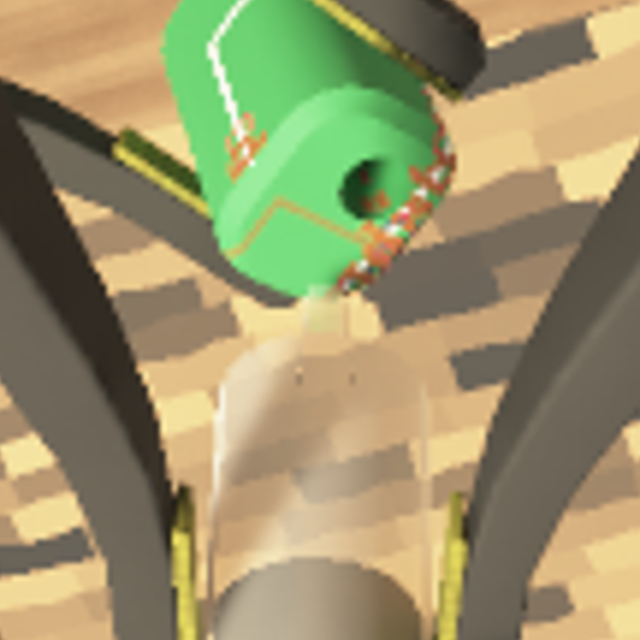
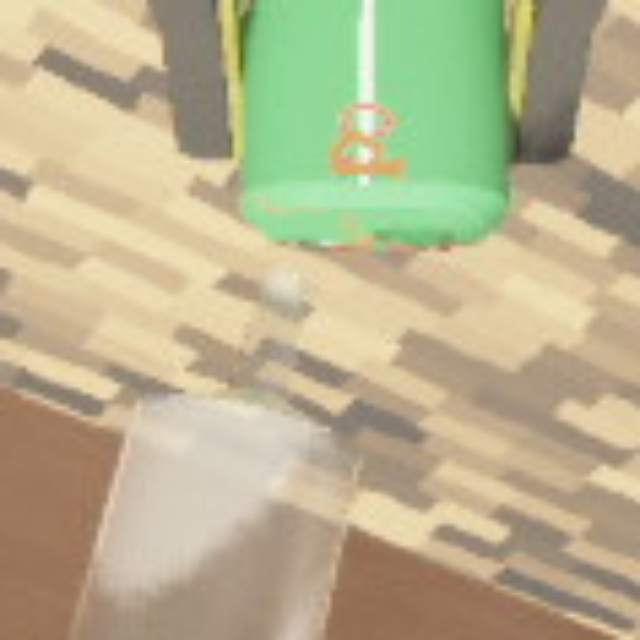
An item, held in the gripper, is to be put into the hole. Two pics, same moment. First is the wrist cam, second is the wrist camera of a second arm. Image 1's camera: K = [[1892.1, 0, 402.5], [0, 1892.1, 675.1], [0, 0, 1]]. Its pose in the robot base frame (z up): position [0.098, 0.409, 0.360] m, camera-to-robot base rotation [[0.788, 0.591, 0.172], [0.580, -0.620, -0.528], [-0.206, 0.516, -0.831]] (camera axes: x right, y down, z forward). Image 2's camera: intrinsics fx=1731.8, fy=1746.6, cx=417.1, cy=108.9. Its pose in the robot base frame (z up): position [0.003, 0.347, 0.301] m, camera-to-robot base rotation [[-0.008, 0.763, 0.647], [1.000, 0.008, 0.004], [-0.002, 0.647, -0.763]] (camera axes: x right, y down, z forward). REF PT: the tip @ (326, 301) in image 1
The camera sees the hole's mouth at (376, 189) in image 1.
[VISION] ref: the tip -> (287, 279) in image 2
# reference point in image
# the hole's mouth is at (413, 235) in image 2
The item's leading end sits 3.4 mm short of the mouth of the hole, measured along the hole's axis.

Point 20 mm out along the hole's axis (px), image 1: (436, 339)
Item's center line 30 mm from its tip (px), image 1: (319, 568)
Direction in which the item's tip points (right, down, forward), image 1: [0.00, -0.81, 0.58]
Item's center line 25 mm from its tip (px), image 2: (206, 598)
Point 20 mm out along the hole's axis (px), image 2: (411, 495)
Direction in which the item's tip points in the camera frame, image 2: [0.20, -0.88, 0.44]
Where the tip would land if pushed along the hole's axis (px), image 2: (288, 236)
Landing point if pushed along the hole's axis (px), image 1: (318, 276)
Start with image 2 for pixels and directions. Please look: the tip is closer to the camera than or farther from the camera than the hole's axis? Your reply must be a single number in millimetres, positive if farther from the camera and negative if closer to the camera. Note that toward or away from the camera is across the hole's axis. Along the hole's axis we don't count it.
+1.0
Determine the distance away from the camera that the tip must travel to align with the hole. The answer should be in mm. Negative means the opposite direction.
-1.0
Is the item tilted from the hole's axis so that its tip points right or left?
Right
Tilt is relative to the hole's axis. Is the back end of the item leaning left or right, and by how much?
Left, 12°
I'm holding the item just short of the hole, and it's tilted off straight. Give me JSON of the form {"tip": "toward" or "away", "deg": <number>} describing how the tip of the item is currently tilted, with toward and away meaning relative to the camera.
{"tip": "away", "deg": 9}
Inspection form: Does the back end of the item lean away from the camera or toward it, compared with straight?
The back end leans 9° toward the camera.
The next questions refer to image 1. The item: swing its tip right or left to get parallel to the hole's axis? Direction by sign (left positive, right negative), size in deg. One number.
+15
